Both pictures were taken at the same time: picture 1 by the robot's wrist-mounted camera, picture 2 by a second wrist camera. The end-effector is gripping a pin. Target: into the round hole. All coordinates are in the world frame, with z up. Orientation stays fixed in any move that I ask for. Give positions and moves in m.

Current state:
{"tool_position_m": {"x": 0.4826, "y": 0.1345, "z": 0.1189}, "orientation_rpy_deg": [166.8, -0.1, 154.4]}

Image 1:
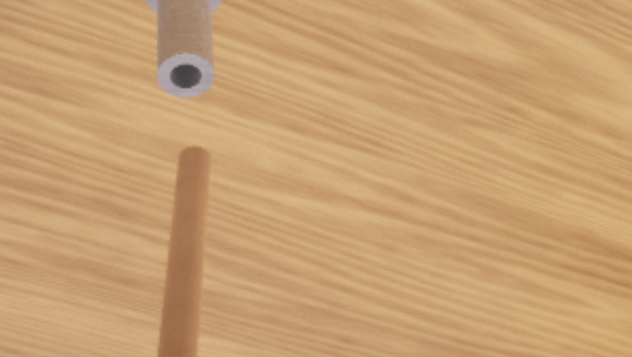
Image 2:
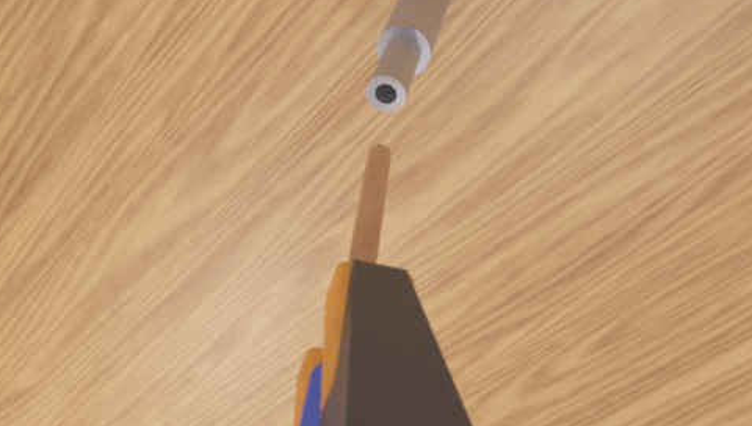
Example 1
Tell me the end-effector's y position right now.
0.1345
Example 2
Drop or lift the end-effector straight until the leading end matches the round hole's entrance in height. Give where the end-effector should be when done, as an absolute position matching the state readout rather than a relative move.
{"x": 0.4826, "y": 0.1345, "z": 0.1003}
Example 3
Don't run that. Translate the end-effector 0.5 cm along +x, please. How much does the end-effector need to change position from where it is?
{"x": 0.0050, "y": 0.0000, "z": 0.0000}
